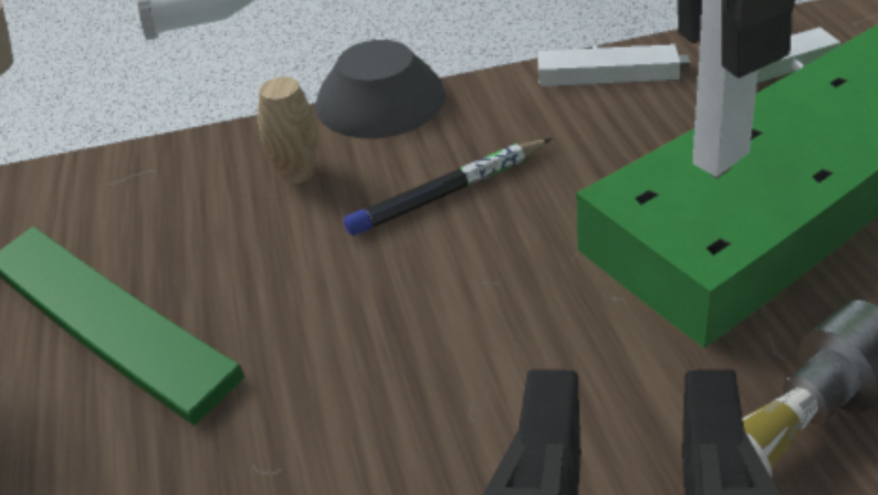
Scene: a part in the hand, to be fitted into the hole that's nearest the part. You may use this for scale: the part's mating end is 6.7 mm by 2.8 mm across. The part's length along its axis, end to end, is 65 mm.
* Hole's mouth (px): (717, 246)
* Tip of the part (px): (719, 172)
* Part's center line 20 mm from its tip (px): (725, 114)
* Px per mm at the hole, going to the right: 3.3
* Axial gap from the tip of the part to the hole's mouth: 29.6 mm
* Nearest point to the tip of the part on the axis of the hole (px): (725, 169)
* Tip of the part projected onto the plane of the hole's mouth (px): (712, 249)
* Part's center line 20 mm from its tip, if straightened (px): (725, 114)
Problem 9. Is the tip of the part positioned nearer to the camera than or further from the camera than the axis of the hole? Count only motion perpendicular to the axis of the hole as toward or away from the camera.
Nearer
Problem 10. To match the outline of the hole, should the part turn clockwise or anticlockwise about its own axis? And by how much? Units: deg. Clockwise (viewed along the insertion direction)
Can't tell exactly from this view: probably between 26 degrees clockwise and 4 degrees anticlockwise. I'd look again from closer, or from another side.
